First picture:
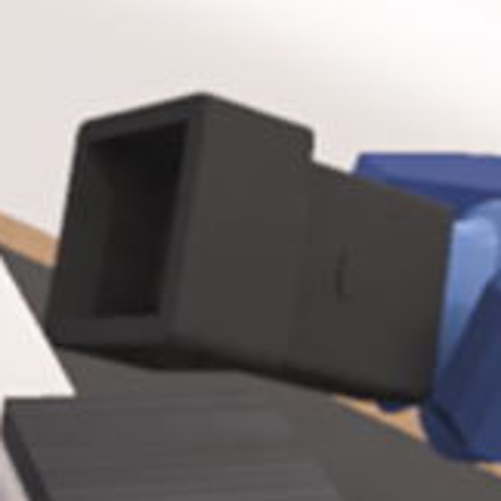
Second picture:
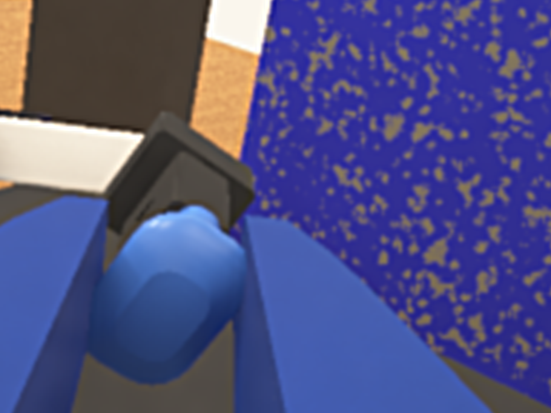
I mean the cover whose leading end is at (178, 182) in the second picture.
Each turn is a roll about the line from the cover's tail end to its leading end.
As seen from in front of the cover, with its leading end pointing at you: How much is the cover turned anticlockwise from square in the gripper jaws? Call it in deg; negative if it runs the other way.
+29
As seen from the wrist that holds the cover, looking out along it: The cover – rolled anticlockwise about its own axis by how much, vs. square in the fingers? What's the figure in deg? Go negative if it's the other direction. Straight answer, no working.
-29
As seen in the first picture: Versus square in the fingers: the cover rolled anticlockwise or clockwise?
anticlockwise
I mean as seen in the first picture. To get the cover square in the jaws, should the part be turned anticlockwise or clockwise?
clockwise
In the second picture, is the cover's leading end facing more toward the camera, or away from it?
away
